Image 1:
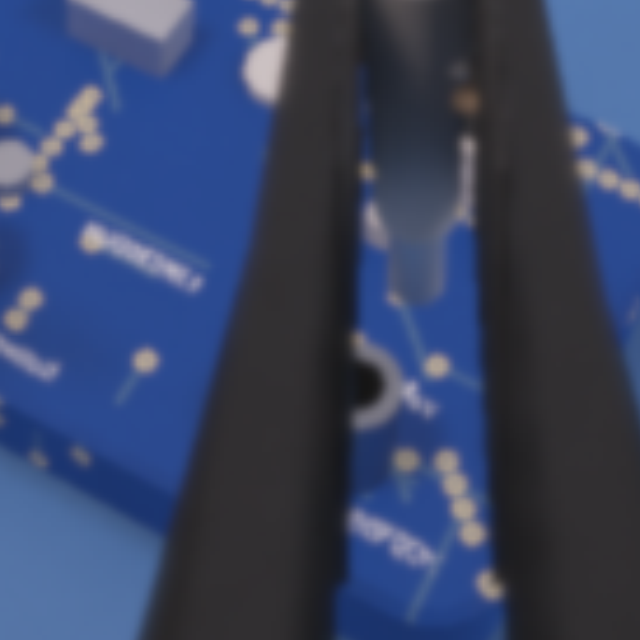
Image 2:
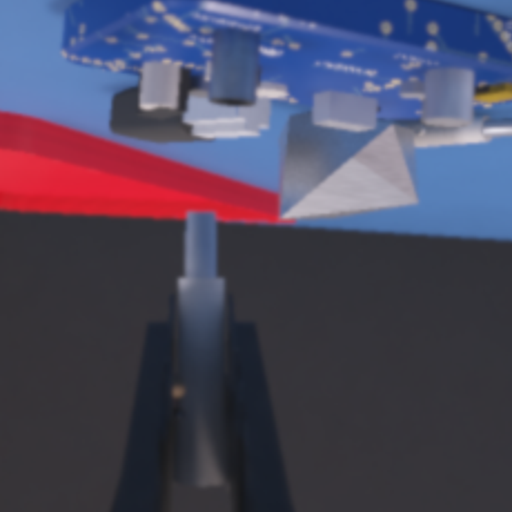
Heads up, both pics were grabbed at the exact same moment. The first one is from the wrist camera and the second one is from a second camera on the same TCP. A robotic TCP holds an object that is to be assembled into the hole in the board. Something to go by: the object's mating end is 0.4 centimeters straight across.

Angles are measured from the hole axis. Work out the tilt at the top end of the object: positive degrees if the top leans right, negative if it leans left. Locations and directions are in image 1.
-4°
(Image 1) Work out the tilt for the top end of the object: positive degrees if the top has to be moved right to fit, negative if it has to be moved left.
+4°
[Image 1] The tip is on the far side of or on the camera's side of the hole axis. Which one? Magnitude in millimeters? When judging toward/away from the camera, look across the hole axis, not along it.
camera's side, 1.2 mm
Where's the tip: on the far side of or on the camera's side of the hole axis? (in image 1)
camera's side
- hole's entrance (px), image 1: [358, 384]
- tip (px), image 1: [416, 281]
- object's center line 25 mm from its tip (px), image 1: [417, 45]
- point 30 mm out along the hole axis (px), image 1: [387, 128]
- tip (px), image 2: [201, 212]
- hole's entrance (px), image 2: [232, 102]
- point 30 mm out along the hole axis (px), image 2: [215, 323]
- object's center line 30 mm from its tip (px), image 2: [201, 444]
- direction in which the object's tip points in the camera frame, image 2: [0.00, -0.99, 0.15]
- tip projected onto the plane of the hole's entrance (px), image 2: [210, 98]
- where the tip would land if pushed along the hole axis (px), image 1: [399, 405]
